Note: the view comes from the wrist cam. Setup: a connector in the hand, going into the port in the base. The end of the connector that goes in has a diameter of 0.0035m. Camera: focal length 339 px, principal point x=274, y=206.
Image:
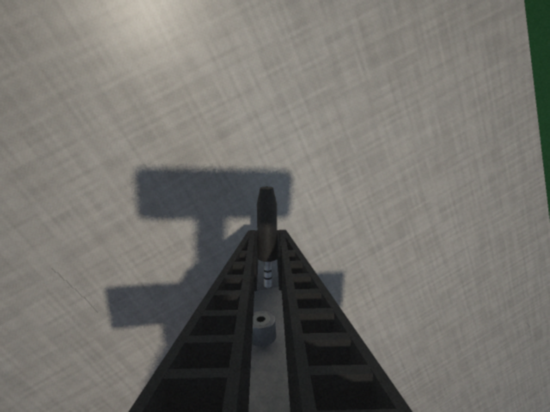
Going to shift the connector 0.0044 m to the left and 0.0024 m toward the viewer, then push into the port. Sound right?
Not yet. Swing the connector's back end 3° to the left and 4° toward the viewer, pivoting on its tip. Then make that move, and slide it straight in.
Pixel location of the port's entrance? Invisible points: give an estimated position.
x=260, y=319
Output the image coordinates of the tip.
x=268, y=286
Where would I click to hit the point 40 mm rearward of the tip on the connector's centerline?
x=266, y=200
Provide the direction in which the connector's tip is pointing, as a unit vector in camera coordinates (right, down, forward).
[0.01, 0.97, 0.26]
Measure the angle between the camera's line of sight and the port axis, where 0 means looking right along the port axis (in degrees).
52°
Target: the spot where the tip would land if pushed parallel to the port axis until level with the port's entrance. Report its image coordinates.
x=270, y=315
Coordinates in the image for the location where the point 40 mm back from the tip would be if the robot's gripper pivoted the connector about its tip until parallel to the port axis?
x=261, y=202
